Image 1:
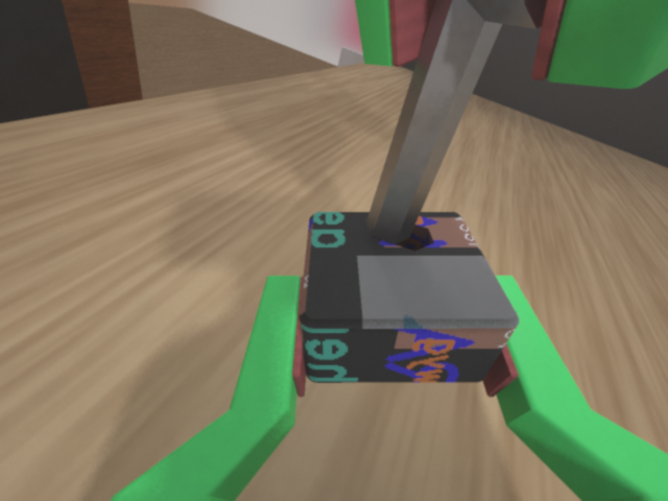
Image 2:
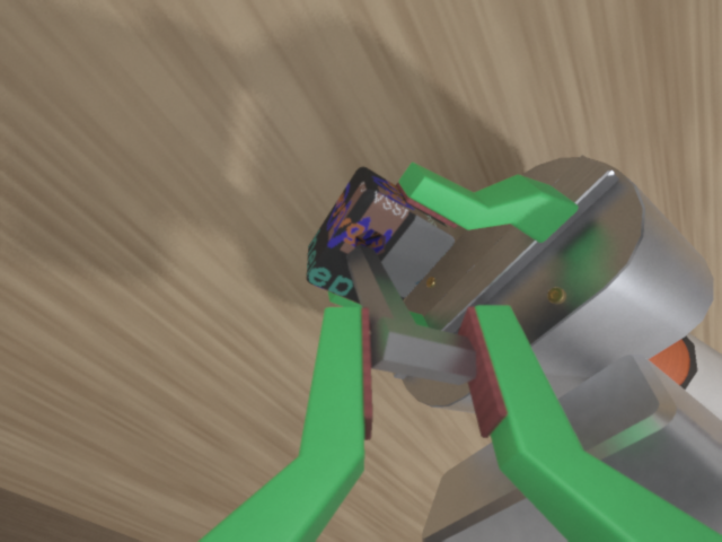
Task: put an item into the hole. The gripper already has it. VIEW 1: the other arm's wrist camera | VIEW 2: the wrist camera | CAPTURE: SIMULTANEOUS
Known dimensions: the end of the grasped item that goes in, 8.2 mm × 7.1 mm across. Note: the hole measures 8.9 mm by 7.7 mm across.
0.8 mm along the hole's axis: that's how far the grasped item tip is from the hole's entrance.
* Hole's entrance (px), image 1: [410, 235]
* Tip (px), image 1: [386, 232]
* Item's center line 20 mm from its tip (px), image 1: [429, 118]
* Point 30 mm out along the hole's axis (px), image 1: [449, 36]
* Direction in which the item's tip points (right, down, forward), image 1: [-0.20, 0.77, 0.61]
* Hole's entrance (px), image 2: [370, 244]
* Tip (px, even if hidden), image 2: [361, 258]
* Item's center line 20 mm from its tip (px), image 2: [378, 298]
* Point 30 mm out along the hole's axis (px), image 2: [389, 333]
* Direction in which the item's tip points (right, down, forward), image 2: [-0.18, -0.43, 0.89]
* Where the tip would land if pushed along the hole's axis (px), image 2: [360, 257]
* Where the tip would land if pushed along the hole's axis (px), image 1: [386, 235]
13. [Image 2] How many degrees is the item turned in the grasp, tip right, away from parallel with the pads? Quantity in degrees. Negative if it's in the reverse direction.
-9
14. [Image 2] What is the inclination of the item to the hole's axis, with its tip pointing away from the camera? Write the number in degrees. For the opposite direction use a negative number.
10
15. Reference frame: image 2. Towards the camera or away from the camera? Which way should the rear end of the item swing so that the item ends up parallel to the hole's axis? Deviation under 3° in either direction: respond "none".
Away
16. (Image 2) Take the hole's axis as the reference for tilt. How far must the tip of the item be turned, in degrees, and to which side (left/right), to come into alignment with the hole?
6 degrees, right
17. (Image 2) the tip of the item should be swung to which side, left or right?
right
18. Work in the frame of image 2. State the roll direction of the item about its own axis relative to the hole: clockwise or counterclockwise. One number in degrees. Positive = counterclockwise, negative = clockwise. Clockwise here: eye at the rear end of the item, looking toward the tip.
10
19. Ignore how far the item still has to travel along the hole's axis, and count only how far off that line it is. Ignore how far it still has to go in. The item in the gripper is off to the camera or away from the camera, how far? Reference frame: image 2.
Away from the camera, 3.2 mm.
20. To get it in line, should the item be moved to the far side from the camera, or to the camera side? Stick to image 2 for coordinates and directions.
To the camera side, 3.2 mm.
